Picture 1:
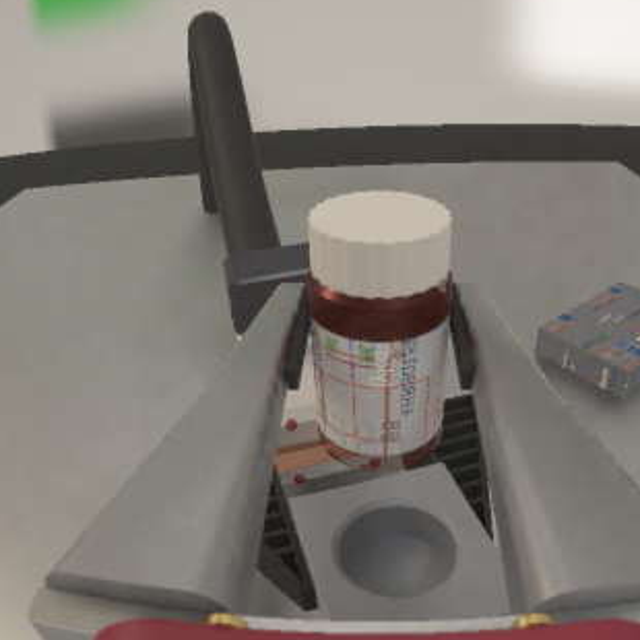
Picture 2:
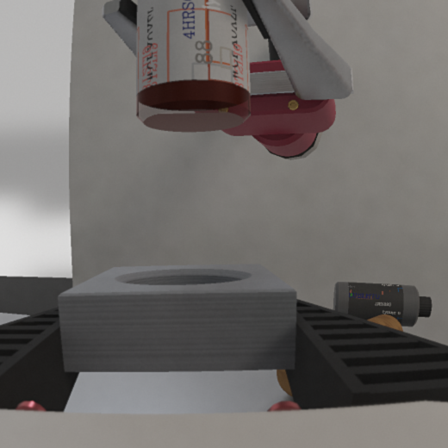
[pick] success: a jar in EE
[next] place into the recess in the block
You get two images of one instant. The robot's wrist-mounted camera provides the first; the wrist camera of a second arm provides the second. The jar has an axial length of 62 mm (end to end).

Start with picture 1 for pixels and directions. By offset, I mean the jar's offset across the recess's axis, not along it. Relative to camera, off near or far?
Far
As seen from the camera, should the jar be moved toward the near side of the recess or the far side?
near
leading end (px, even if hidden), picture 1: (379, 434)
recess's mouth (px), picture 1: (397, 545)
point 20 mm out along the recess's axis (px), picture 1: (398, 504)
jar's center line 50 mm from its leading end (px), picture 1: (379, 265)
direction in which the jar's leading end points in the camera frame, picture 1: [0.00, 0.90, 0.44]
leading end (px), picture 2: (193, 121)
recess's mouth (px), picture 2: (183, 275)
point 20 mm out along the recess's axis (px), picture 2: (181, 207)
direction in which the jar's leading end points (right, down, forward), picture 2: [0.02, 0.98, 0.19]
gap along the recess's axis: 44.6 mm
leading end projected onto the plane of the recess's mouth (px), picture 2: (196, 277)
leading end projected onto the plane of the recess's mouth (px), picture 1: (379, 537)
